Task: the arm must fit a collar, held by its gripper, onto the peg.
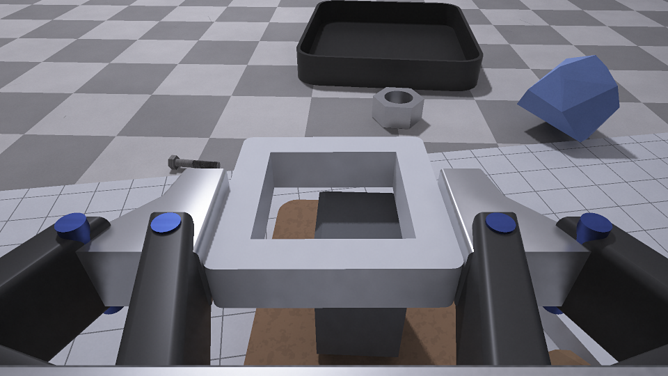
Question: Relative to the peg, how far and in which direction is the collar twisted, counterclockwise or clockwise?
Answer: It's twisted 3° counterclockwise.

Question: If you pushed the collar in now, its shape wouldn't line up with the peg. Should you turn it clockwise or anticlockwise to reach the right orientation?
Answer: Turn it clockwise.

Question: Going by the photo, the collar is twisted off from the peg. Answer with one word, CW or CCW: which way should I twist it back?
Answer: CW

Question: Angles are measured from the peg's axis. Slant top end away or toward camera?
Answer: toward

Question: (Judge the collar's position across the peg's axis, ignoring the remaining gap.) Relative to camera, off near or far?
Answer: Near

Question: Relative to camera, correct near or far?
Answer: Far

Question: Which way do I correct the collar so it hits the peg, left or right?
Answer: right

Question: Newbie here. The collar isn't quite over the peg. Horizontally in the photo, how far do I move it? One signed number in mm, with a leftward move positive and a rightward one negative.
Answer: -6.6 mm

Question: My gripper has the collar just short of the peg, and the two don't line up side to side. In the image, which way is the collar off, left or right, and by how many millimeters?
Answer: Left, 6.6 mm
